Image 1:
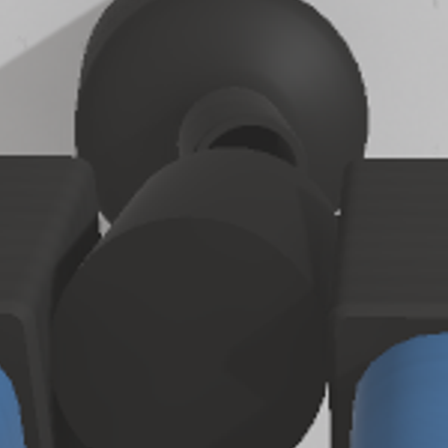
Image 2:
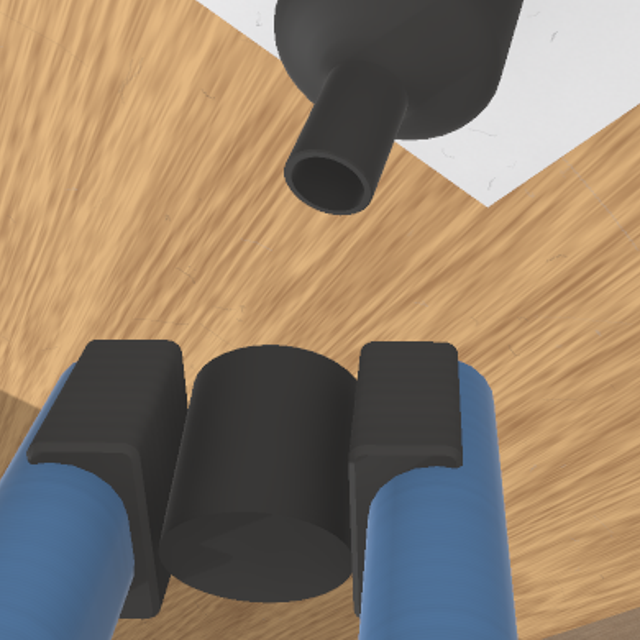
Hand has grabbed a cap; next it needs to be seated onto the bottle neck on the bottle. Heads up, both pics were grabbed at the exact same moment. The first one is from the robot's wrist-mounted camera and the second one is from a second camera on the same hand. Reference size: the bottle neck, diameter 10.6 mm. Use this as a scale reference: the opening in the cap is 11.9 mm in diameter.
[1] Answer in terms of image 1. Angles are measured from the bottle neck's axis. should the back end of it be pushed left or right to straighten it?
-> right
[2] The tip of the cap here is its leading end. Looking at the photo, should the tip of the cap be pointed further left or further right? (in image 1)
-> It should be pointed further left.
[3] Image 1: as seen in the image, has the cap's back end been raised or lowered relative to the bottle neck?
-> it's been lowered.
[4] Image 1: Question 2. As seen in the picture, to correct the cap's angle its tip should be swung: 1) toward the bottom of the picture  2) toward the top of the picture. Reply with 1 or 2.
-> 1
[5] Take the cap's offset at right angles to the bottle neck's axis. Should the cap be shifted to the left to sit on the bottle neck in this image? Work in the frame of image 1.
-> No
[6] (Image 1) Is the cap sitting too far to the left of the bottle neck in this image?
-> Yes
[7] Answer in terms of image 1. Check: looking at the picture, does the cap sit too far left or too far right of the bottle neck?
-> Too far left
